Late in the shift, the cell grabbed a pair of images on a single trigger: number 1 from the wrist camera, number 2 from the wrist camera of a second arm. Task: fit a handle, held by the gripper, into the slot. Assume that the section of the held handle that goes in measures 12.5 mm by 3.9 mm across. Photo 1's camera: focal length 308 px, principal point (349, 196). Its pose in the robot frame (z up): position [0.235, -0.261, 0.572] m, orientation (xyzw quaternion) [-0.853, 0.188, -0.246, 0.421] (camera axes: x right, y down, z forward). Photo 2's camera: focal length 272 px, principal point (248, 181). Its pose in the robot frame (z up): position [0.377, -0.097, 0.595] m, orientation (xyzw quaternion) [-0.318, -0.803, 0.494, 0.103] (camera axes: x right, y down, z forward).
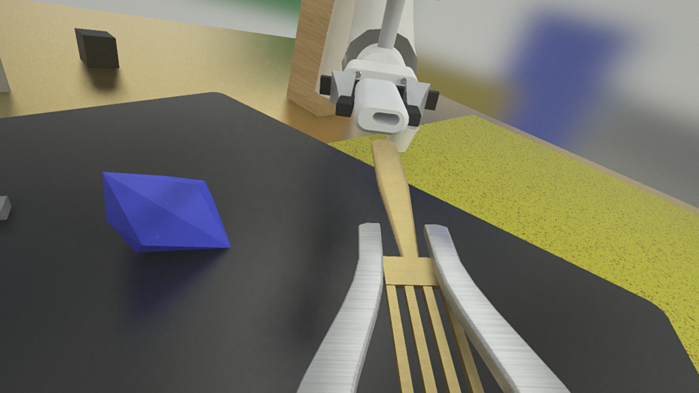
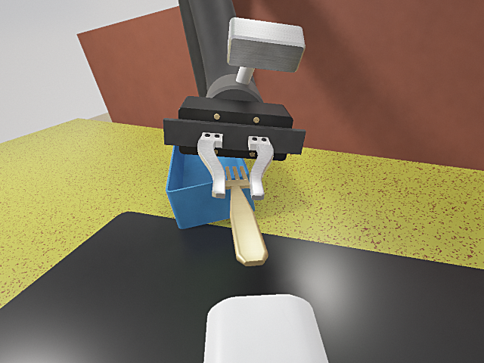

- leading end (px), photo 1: (382, 141)
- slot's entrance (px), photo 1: (385, 118)
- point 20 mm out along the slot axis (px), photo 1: (388, 131)
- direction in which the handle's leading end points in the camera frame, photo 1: [-0.04, -0.65, 0.76]
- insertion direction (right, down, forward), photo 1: [0.03, -0.53, 0.85]
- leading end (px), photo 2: (254, 263)
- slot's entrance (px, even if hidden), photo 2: (251, 307)
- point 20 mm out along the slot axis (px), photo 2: (247, 257)
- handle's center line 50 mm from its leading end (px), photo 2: (239, 203)
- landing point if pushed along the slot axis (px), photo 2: (259, 317)
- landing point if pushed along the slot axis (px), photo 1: (380, 126)
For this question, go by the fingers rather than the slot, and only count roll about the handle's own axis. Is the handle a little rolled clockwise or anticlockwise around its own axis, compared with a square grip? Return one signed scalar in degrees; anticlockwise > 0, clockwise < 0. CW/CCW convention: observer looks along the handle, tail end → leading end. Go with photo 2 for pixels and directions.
-5
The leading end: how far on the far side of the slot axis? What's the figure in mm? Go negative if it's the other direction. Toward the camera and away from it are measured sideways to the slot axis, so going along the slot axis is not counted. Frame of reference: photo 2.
5
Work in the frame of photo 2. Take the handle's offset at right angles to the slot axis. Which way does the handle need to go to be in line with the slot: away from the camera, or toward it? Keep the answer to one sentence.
It needs to go toward the camera.
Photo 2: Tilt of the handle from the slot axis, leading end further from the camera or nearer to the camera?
nearer
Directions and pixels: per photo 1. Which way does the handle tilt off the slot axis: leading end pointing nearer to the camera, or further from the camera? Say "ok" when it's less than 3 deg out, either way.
nearer
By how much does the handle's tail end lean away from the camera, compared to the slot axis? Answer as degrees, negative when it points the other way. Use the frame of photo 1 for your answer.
9
